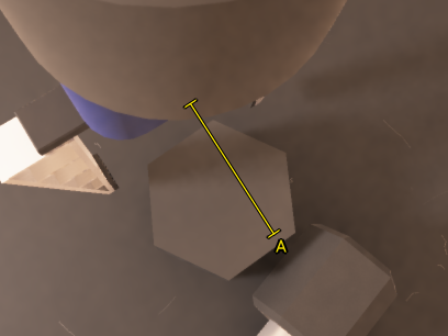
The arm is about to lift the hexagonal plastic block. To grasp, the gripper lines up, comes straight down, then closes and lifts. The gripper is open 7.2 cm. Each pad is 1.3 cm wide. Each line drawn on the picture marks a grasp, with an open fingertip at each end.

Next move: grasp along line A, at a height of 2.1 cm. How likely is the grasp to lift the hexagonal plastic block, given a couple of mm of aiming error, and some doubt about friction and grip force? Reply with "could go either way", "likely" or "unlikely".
unlikely
